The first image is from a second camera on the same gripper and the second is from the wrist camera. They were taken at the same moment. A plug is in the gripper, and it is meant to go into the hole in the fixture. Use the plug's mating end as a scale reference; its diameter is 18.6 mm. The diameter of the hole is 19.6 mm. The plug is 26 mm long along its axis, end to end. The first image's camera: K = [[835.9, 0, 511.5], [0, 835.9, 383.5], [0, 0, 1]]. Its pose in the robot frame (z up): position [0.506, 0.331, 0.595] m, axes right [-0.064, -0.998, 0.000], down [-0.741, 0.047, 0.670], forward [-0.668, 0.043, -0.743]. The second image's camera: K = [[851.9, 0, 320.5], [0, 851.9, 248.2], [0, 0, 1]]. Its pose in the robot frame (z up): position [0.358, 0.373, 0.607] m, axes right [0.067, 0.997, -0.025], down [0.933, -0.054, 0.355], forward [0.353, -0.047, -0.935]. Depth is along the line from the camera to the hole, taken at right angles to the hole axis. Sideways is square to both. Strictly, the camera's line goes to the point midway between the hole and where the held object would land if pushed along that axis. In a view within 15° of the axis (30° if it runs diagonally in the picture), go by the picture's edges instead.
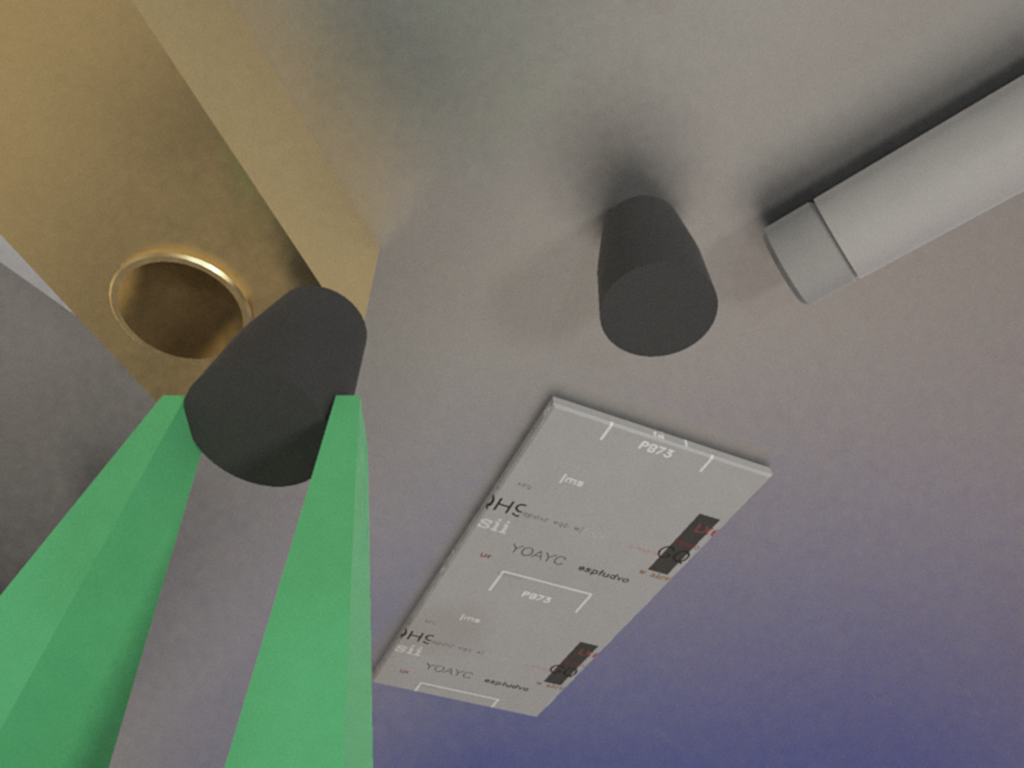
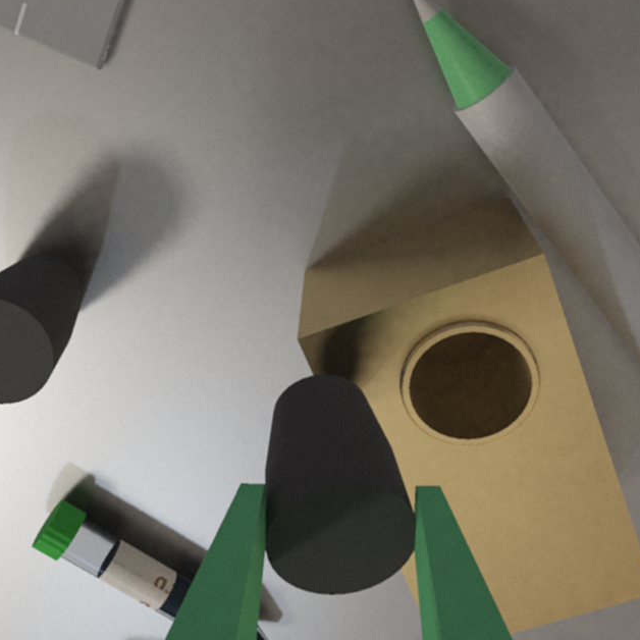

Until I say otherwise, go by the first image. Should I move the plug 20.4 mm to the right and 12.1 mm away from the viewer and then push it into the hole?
Not yet. That move goes the wrong way. Swing the plug's tail end 10° to the right and 3° away from the viewer, pivoting on its leading end. Move the plug 20.4 mm to the left and 12.1 mm away from the viewer. Then slide it straight in.
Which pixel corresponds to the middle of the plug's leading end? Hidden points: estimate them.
[320, 327]
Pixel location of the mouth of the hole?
[181, 312]
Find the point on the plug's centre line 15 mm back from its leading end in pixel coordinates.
[286, 383]
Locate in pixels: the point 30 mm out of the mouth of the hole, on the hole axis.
[115, 448]
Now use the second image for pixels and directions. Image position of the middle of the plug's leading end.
[320, 413]
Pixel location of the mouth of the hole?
[470, 387]
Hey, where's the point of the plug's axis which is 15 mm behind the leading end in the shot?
[332, 482]
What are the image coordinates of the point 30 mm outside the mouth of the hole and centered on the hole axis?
[503, 507]
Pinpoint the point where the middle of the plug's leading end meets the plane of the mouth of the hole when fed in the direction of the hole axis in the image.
[321, 393]
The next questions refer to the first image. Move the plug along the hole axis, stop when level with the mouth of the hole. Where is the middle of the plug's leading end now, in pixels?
[326, 305]
